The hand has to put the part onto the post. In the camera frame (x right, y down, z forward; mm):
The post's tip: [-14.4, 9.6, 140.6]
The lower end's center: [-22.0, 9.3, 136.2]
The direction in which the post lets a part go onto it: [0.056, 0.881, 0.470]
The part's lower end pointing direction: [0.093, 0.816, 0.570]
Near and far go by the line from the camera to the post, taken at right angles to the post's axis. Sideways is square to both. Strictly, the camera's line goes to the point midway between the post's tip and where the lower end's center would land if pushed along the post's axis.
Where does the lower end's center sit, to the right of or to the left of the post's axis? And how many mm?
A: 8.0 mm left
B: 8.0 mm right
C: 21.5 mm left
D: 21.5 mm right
A
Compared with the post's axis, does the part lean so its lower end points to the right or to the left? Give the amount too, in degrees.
right, 3°
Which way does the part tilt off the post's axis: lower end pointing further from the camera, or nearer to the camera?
further
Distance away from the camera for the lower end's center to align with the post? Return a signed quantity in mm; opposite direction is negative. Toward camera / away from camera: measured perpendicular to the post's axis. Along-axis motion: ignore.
2.3
